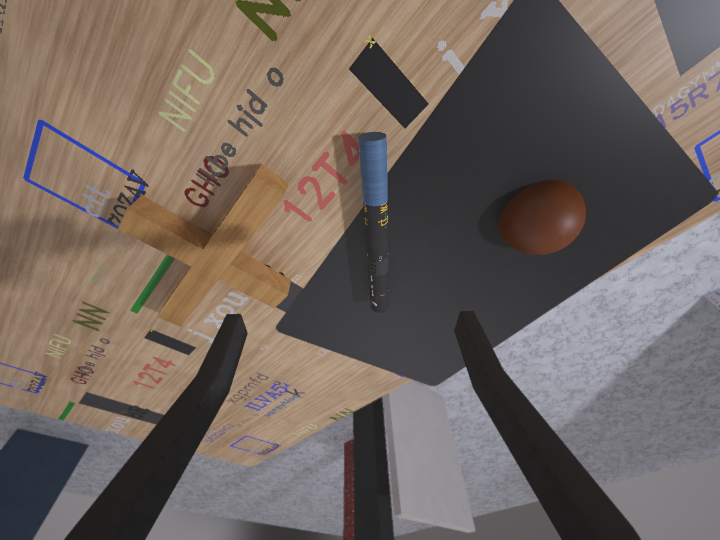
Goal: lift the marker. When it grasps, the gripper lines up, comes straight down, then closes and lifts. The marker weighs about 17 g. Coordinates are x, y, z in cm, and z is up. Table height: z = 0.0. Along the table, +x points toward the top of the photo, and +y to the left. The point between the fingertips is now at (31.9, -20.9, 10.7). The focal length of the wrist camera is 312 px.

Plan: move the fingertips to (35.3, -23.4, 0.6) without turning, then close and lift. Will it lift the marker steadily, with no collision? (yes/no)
yes

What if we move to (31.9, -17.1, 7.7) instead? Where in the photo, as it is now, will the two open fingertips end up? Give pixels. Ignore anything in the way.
(180, 276) and (362, 275)

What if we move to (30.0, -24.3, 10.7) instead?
(331, 350) and (522, 347)

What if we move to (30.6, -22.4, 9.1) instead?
(290, 316) and (471, 314)

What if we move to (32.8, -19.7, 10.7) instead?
(209, 310) and (431, 308)
